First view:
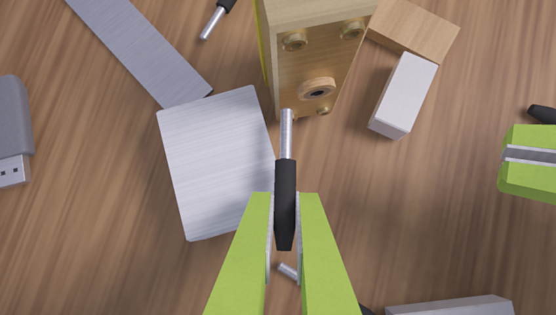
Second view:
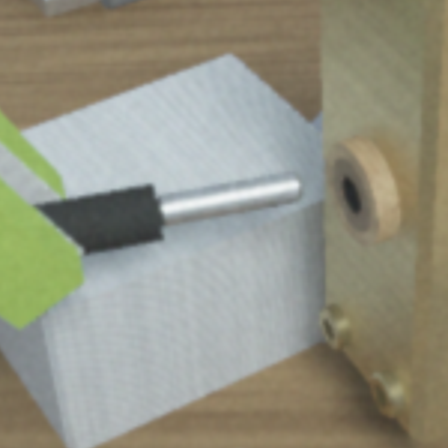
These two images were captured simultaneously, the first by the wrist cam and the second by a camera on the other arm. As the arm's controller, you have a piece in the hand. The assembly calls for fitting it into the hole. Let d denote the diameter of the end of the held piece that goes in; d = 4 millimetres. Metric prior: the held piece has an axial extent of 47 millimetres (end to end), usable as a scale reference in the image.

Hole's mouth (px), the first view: (317, 93)
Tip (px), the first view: (286, 108)
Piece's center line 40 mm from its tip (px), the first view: (284, 228)
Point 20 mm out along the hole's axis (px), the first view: (331, 151)
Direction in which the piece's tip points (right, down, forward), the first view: [0.02, -0.98, 0.19]
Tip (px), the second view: (299, 185)
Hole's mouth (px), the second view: (351, 195)
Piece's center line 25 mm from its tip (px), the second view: (101, 222)
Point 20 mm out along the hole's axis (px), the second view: (196, 250)
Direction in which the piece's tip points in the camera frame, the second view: [0.97, -0.19, 0.12]
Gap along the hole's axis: 1.5 mm
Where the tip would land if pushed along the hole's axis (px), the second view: (310, 182)
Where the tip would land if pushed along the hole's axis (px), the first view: (285, 104)
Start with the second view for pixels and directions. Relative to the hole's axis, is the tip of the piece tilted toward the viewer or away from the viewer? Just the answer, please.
Toward
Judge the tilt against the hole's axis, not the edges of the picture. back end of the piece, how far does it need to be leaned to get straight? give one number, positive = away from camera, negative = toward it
-10°
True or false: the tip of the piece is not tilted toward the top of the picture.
True
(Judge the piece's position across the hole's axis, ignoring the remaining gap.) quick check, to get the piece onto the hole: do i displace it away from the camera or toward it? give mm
toward the camera, 11.3 mm
